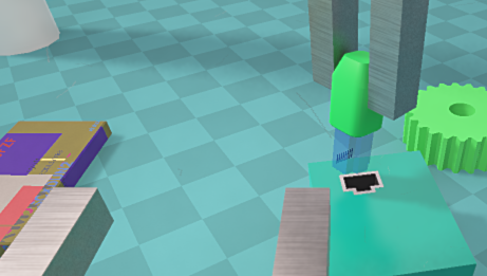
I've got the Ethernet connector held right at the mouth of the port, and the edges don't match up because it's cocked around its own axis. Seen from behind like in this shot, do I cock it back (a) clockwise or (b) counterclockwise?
a
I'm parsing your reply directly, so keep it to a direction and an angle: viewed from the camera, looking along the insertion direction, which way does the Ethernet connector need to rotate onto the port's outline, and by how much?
clockwise 34.4°
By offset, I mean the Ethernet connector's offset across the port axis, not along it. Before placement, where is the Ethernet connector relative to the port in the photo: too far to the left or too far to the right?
It's too far to the left.
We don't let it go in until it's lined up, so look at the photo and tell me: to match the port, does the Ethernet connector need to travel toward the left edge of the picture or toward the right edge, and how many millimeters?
Toward the right edge, 3.7 mm
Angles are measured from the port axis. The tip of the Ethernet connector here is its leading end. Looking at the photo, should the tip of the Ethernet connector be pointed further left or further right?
It should be pointed further right.
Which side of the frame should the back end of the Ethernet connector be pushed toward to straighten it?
Left
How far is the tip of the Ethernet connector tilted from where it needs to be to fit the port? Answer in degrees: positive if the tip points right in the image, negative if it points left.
-5.4°
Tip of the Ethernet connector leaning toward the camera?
Yes
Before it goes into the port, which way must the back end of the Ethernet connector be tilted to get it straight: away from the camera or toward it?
The back end must be tilted 5.5° toward the camera.
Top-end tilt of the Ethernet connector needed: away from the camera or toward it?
The top end needs tilting 5.5° toward the camera.
